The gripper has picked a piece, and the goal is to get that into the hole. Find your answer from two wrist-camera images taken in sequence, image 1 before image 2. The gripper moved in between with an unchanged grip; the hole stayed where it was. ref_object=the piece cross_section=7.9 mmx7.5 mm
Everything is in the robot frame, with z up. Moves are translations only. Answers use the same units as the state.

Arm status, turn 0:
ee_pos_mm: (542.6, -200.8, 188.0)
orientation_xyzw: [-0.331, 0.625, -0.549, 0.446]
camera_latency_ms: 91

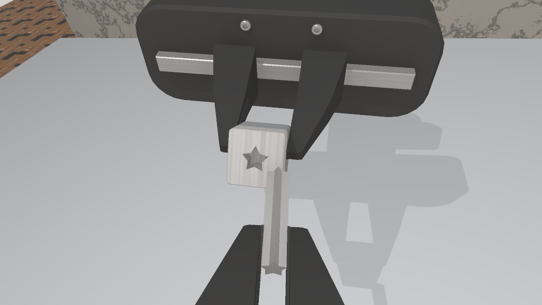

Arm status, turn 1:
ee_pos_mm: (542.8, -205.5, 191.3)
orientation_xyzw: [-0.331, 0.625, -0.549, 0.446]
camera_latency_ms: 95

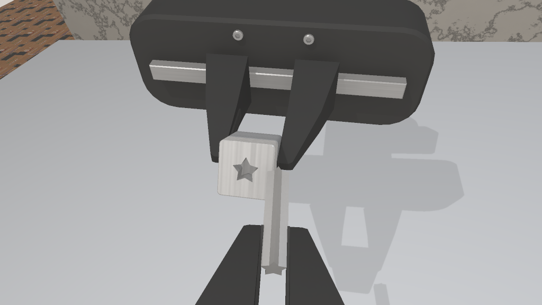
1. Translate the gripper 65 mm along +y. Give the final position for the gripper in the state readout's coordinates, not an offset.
(542.8, -140.5, 191.3)
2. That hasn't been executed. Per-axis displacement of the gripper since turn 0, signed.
(0.2, -4.7, 3.3)
